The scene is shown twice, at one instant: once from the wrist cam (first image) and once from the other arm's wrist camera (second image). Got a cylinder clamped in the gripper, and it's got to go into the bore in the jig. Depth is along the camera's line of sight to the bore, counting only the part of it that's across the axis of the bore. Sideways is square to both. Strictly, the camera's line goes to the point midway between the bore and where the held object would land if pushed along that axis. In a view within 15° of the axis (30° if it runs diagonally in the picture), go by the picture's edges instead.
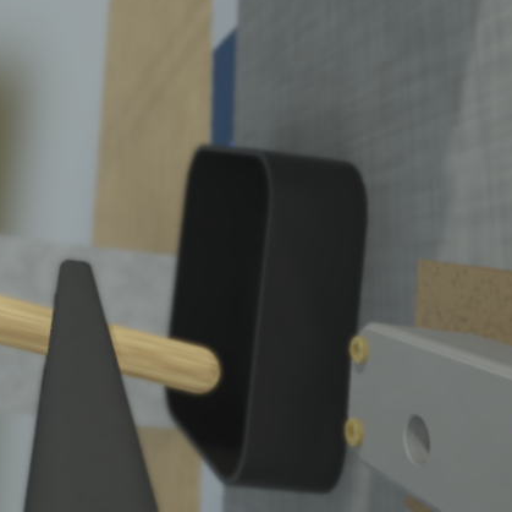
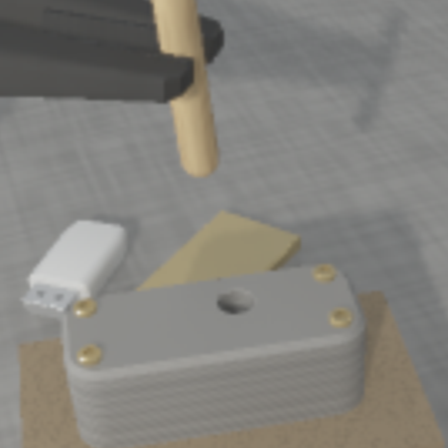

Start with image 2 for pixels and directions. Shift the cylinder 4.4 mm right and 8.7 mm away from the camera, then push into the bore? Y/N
No. Tilt the cylinder's tail end 3 deg right and 9 deg away from the camera, pivoting on its tip. Then make that move, and push it straight in.
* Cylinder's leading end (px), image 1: (217, 374)
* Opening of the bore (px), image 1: (416, 440)
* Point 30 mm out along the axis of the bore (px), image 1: (246, 424)
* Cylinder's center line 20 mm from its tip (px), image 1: (99, 344)
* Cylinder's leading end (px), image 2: (202, 172)
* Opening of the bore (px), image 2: (235, 301)
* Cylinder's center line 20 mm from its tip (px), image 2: (188, 84)
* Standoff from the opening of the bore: 37.7 mm
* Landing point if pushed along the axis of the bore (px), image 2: (216, 330)
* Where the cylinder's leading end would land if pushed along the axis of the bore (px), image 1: (436, 396)
